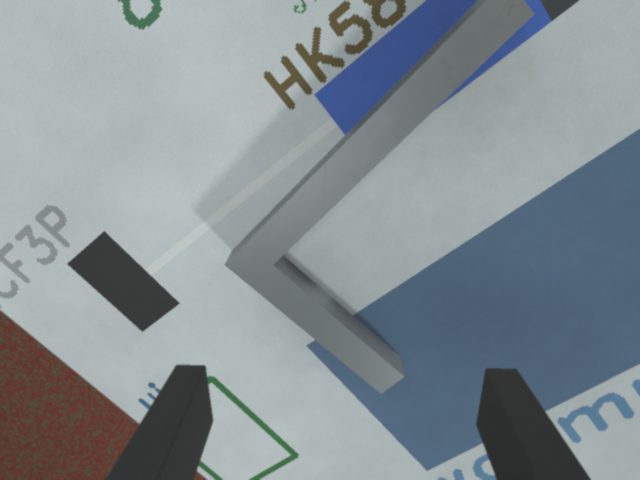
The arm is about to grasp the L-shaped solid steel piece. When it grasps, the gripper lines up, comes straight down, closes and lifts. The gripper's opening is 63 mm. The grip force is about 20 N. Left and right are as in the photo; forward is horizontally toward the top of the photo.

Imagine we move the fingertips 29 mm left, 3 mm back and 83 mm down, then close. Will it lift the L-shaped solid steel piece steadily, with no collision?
Yes
